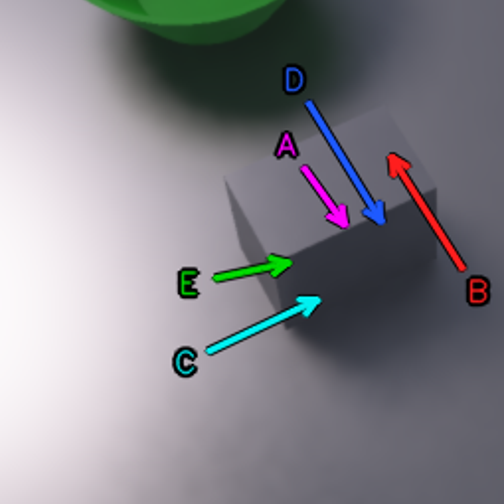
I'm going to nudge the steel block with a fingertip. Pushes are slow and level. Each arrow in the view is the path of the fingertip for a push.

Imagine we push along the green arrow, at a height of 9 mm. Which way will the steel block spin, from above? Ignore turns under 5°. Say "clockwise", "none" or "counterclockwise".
none
